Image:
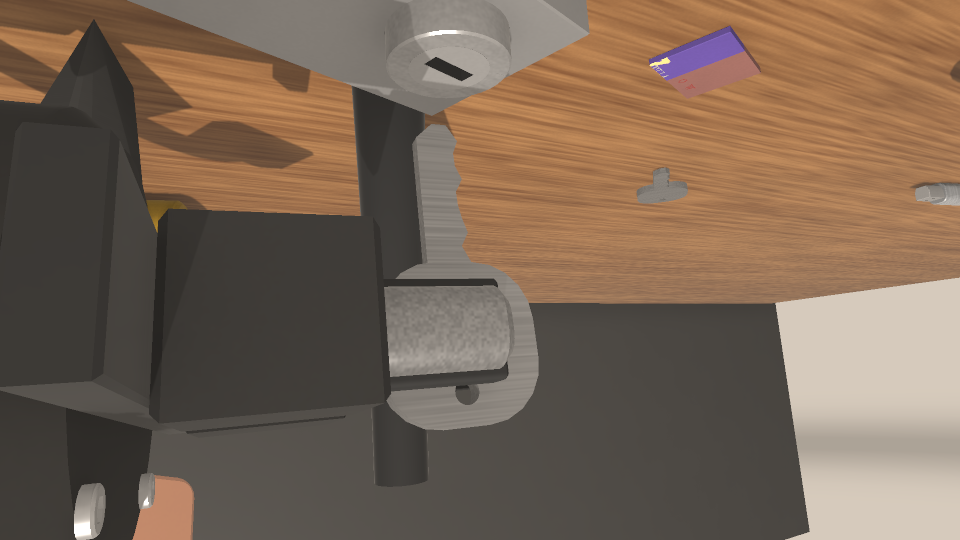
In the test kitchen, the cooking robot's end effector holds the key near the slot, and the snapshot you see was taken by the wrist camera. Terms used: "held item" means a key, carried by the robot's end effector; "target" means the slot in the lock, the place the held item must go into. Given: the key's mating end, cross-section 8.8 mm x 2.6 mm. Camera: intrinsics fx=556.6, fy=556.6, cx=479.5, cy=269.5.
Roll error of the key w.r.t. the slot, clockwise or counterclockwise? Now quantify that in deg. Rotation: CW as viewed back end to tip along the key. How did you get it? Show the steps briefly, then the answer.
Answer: Across its tip, its midline runs from (429, 127) to (443, 129)
Matched to the slot, that would run from (430, 126) to (441, 130)
So it's rolled about 24° counterclockwise
Answer: Counterclockwise, 24°
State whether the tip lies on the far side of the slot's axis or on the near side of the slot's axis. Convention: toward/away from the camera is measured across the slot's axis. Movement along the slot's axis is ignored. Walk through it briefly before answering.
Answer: Tip at (436, 128), slot at (449, 69)
Gap along the axis ≈ 10.7 mm
Pushed straight in, it lands at (433, 73)
Its miss has a component of 3.7 px to the far side
Scale that way ≈ 2.87 px/mm
Offset = 3.7 / 2.87 = 1.3 mm
Answer: Far side
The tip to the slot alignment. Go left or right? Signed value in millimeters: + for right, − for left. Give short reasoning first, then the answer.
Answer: Tip at (436, 128), slot at (449, 69)
Gap along the axis ≈ 10.7 mm
Pushed straight in, it lands at (433, 73)
Its miss has a component of 15.9 px left
Scale that way ≈ 5.48 px/mm
Offset = 15.9 / 5.48 = 2.9 mm
Answer: 2.9
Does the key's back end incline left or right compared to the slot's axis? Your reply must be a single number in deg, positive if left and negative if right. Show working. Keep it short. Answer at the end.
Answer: Tip at (436, 128)
50 mm back along its center line: (465, 412)
If it were straight, that would be at (450, 413)
The difference has a component of 15.4 px right
At about 6.23 px/mm, that's 15.4 / 6.23 = 2.5 mm
Its back end leans asin(2.5 / 50) = 3° that way, so its tip points left
Answer: -3
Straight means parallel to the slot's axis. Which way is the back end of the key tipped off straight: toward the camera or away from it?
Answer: The back end is tipped toward the camera.
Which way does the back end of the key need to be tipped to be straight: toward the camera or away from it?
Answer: The back end needs to be tipped away from the camera.
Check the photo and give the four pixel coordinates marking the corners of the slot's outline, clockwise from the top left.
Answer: (423, 63), (436, 56), (473, 74), (461, 81)
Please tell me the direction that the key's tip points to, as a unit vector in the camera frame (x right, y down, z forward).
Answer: [-0.11, -0.96, 0.27]
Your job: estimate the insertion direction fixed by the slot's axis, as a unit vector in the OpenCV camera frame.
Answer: [-0.06, -0.98, 0.17]
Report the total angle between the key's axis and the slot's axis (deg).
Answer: 7°
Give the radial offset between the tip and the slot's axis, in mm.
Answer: 3.2 mm
